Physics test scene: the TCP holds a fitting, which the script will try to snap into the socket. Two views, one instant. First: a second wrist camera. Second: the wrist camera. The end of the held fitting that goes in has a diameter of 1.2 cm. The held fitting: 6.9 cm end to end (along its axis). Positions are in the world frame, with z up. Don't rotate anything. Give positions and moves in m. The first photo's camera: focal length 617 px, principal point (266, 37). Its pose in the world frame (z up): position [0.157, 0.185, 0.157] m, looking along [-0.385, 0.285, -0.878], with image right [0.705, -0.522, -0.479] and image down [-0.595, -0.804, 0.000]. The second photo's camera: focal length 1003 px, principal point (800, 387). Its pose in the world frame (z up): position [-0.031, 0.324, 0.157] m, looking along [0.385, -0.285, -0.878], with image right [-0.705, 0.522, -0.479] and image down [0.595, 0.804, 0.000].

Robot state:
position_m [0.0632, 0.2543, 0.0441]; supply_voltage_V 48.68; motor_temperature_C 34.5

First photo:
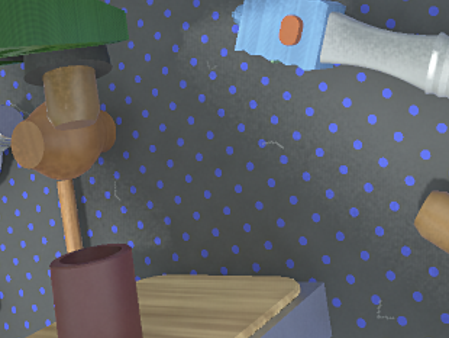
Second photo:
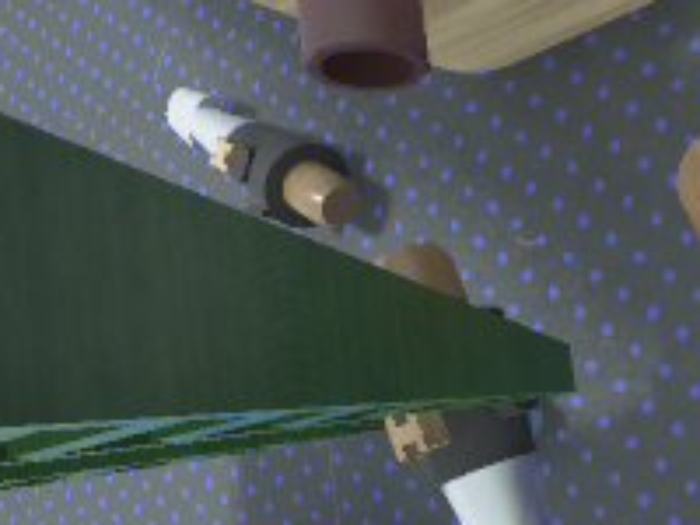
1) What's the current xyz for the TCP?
[0.0632, 0.2543, 0.0441]

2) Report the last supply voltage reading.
48.68 V
